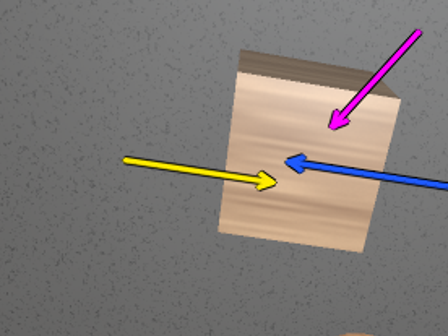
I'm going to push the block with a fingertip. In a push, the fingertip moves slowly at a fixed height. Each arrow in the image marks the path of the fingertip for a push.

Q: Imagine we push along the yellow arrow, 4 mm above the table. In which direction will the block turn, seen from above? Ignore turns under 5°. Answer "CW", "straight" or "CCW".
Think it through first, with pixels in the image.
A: The push goes from (125, 160) to (272, 182).
In the image, it goes mostly right.
The center of mass is at (299, 147). Projected to the push's height, it's at (295, 132).
The push's line passes below the center of mass.
Pushing right, below the center of mass, turns it counterclockwise.
Answer: CCW
